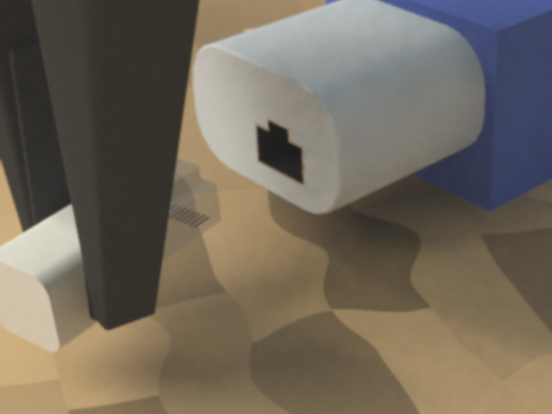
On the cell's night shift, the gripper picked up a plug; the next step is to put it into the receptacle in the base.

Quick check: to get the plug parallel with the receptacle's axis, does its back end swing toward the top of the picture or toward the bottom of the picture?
Up
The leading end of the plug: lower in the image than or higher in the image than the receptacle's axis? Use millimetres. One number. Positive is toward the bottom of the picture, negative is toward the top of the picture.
0.0
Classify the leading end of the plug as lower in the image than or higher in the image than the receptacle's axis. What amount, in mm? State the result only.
0.0 mm
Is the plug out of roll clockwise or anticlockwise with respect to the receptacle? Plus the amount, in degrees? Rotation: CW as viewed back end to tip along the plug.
0°
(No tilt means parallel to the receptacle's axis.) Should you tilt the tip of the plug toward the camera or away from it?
toward
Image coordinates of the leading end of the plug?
[192, 191]
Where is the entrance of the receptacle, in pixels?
[279, 154]
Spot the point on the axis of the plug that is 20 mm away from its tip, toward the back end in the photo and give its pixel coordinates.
[99, 252]
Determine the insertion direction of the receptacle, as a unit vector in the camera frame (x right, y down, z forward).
[0.72, -0.34, 0.61]
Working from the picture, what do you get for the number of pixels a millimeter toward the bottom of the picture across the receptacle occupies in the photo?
6.0
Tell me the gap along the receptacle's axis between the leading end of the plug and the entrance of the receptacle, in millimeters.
17.8
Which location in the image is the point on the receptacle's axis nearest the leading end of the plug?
[192, 191]
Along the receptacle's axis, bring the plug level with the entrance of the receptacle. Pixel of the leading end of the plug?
[279, 154]
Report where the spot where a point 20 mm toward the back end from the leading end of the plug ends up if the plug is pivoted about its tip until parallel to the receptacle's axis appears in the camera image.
[81, 238]
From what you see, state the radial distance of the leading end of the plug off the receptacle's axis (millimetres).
0.0
